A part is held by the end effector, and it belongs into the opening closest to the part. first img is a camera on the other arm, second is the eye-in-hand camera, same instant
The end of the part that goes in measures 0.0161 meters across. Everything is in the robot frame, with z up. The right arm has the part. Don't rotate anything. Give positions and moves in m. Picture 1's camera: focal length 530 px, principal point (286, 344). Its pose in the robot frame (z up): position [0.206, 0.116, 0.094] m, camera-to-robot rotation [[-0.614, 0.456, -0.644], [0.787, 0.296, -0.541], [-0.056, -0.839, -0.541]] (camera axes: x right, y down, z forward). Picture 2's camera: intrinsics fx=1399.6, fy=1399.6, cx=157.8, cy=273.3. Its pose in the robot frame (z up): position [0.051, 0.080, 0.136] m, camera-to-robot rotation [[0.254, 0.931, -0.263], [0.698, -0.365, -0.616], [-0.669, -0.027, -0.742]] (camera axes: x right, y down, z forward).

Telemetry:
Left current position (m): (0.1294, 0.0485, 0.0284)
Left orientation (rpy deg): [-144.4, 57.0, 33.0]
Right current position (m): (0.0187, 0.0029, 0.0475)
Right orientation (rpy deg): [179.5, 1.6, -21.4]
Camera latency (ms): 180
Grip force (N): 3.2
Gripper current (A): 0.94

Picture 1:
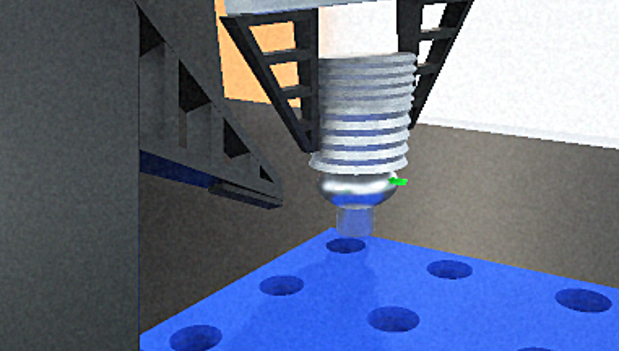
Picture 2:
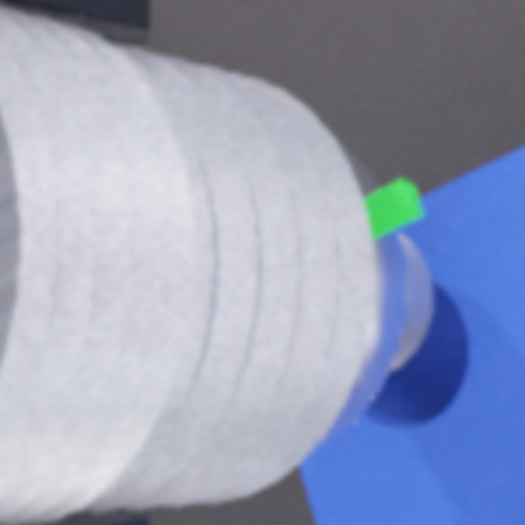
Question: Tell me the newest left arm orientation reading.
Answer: [-144.4, 57.0, 33.0]
